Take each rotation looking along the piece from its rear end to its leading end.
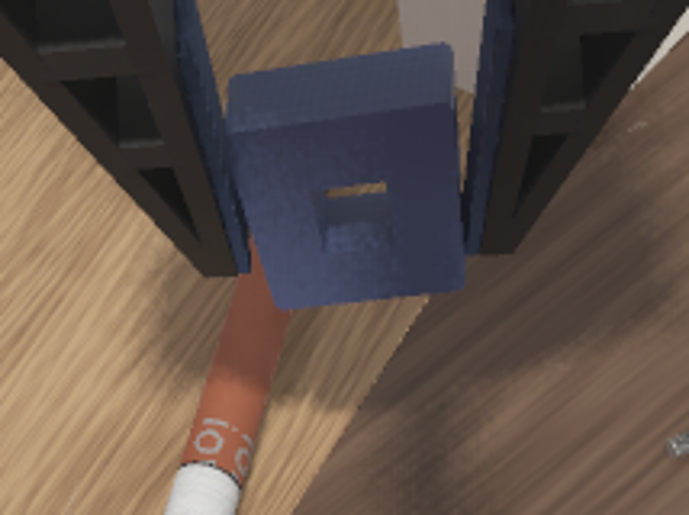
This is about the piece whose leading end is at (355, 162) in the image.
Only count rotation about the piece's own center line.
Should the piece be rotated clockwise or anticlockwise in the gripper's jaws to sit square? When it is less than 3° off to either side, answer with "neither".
clockwise
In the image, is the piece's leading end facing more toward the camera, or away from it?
away
